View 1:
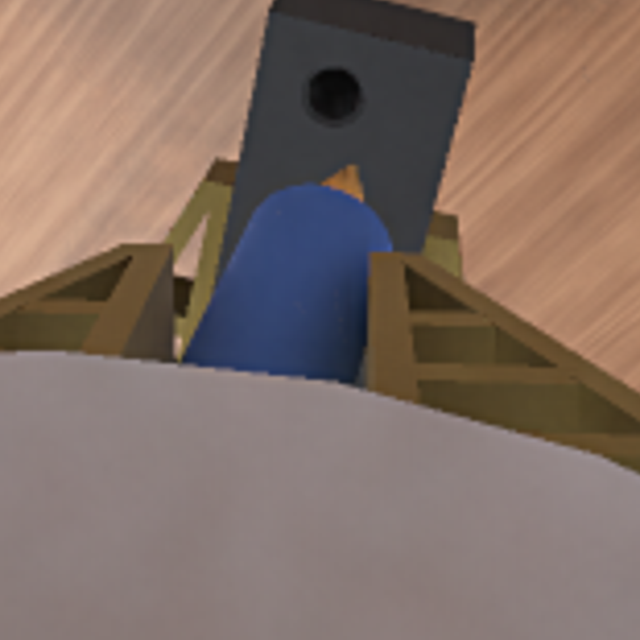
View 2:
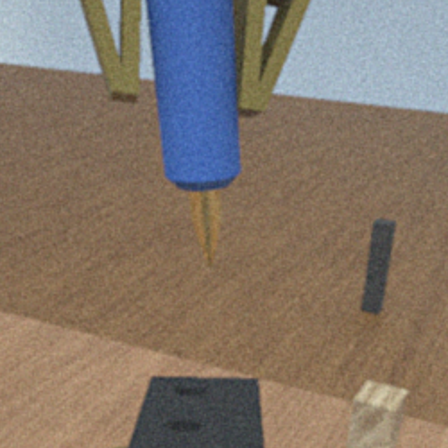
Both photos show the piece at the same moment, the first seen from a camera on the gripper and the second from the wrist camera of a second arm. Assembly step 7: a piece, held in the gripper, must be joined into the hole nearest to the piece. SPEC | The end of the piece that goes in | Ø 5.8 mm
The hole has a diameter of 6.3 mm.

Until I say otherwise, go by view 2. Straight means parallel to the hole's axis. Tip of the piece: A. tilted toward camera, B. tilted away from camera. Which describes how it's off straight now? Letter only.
B
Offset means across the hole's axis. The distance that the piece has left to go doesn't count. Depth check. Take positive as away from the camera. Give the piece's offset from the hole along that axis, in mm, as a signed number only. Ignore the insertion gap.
+1.7
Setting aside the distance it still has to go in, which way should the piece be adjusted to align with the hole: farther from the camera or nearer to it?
Nearer
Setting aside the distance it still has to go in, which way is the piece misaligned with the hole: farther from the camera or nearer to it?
Farther
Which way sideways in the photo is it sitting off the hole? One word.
right
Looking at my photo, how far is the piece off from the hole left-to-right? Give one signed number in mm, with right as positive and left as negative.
+4.1 mm
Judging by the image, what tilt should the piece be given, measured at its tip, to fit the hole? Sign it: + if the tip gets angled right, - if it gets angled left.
-4.6°
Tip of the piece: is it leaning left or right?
Right.
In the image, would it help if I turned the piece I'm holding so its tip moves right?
No
